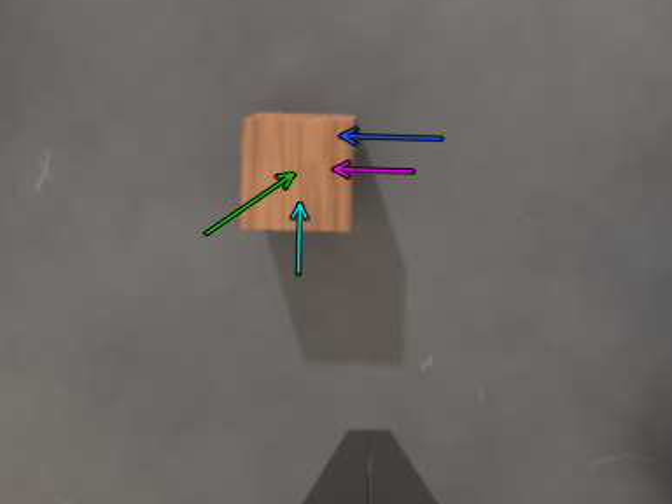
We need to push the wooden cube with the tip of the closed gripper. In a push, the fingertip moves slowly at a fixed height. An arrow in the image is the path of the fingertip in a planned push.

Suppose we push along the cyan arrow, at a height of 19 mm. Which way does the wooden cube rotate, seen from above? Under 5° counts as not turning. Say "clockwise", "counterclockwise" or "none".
none
